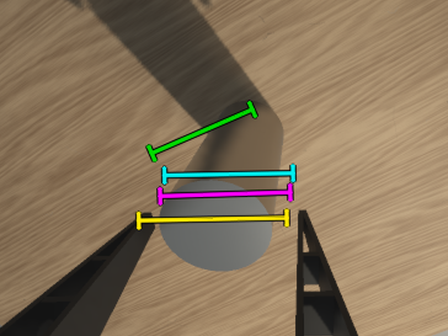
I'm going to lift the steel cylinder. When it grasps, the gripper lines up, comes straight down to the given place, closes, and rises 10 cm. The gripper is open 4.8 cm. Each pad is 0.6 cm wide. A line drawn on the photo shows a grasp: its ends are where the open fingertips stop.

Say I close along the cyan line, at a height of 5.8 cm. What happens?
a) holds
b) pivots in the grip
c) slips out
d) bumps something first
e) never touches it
a
